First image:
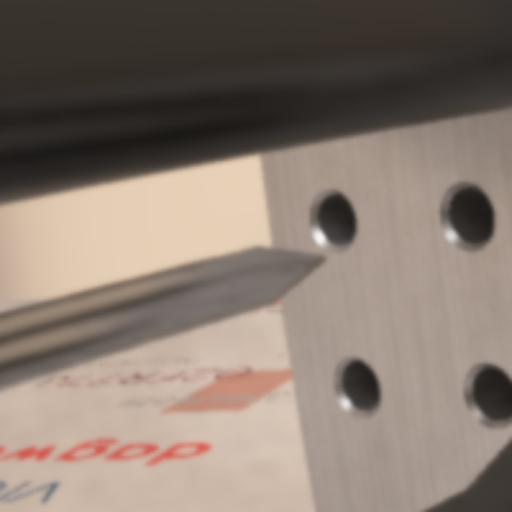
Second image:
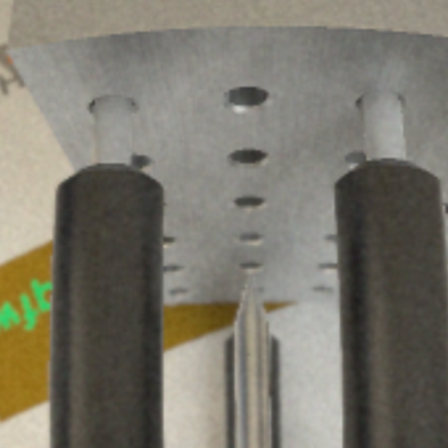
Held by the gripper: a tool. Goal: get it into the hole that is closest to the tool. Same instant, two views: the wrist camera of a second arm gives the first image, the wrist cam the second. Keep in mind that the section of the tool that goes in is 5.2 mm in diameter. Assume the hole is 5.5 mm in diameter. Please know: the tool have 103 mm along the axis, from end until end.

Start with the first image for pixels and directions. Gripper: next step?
It's lined up and straight, so slide it straight in.
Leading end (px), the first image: (323, 258)
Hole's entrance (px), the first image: (467, 216)
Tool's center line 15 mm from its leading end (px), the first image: (191, 296)
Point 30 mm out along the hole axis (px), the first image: (240, 280)
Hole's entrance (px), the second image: (248, 159)
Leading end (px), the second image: (250, 276)
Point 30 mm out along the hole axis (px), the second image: (251, 337)
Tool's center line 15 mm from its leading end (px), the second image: (252, 372)
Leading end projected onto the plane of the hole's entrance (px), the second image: (248, 159)
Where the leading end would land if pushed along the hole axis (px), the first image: (467, 217)
